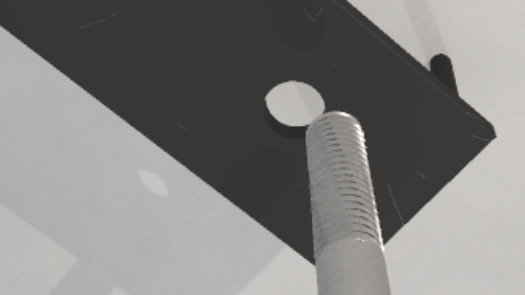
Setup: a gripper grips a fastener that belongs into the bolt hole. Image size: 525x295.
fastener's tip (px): (334, 134)
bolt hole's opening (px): (294, 110)
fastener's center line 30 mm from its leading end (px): (349, 255)
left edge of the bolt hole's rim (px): (262, 106)
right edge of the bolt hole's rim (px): (325, 114)
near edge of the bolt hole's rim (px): (297, 81)
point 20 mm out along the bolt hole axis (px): (284, 161)
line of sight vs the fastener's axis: 34.8 degrees
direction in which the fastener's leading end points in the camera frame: [-0.12, -0.45, 0.89]
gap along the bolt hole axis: 12.0 mm
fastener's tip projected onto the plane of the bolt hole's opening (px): (337, 105)
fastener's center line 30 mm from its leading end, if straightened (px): (325, 229)
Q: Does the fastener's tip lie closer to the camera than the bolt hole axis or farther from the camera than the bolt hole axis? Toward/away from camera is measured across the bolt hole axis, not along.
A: closer
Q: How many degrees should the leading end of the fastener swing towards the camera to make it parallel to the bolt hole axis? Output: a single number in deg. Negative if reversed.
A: -7.7
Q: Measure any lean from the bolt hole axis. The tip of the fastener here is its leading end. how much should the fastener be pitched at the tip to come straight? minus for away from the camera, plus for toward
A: -7.7°
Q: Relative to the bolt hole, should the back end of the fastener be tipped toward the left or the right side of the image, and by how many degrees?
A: Toward the left side, 7.4 degrees
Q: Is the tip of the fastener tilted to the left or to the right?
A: The tip is tilted to the left.
